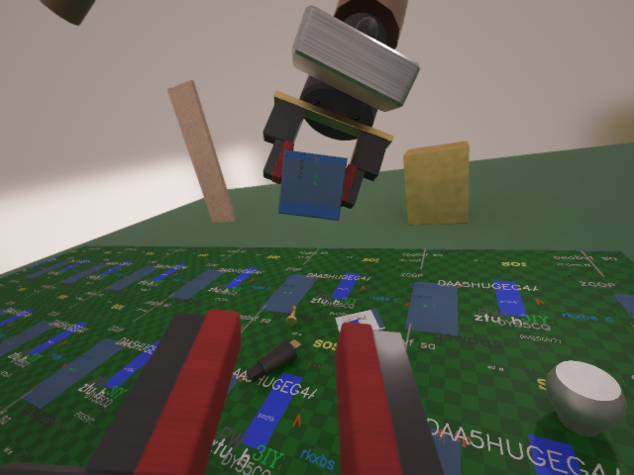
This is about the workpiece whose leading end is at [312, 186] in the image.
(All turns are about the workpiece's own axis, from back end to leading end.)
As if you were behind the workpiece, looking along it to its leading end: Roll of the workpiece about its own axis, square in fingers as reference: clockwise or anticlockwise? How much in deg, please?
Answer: Clockwise, 13 degrees

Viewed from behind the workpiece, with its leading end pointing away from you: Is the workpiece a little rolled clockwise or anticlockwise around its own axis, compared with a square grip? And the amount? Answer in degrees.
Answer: Clockwise, 13 degrees

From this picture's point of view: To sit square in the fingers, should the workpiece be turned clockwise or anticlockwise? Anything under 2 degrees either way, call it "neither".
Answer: Clockwise
